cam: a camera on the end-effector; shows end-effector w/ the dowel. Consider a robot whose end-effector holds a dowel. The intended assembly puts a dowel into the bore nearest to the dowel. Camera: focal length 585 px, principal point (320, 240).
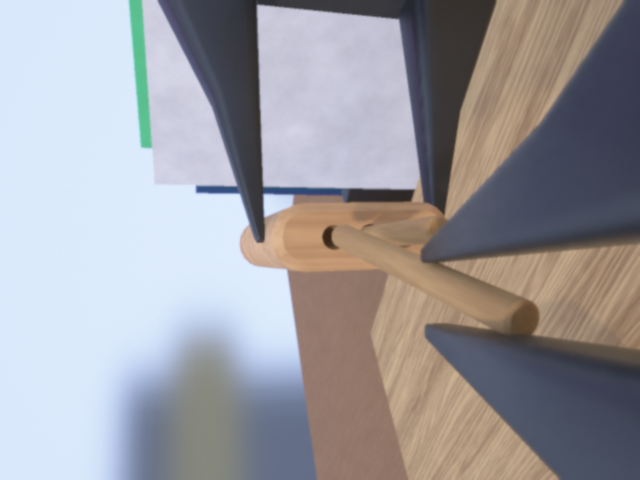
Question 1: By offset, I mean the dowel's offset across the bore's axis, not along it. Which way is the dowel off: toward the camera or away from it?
Toward the camera, 1.8 mm.
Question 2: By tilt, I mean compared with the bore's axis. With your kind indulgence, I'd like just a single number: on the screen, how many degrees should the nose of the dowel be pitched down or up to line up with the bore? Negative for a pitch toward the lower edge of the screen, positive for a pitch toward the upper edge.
-12°
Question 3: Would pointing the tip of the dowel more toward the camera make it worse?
Yes
